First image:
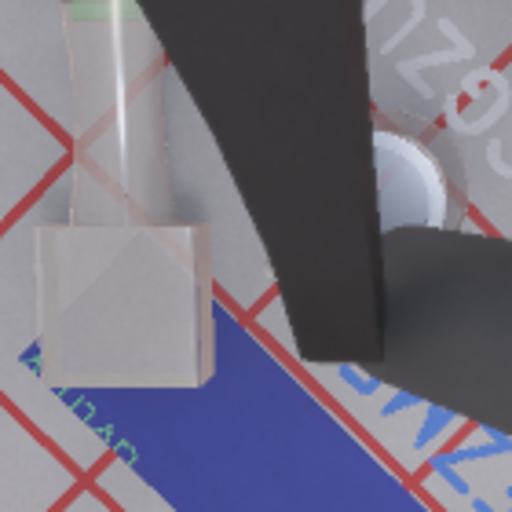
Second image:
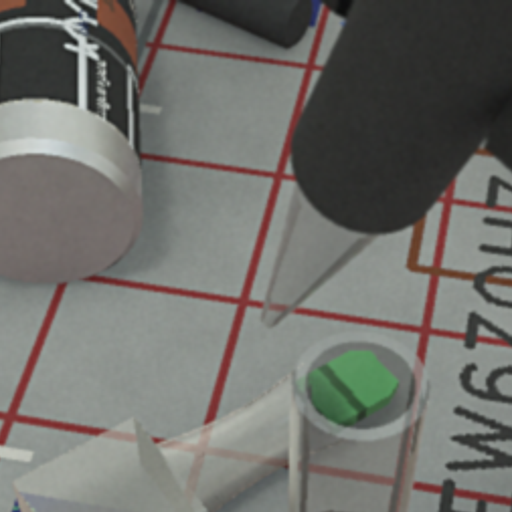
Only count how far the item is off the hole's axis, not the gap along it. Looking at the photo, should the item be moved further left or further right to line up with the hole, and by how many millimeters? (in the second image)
Further right, 11.8 mm

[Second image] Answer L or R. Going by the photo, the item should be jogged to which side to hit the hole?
R

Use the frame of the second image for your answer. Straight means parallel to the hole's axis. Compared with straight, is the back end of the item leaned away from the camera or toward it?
Toward the camera

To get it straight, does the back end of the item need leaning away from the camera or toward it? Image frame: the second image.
Away from the camera

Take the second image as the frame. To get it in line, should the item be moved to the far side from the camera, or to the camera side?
To the camera side, 4.6 mm.

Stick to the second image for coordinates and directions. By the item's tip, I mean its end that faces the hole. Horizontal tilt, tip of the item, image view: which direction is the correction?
Right

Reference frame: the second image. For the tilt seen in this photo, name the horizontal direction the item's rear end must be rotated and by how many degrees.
Left, 13.2°
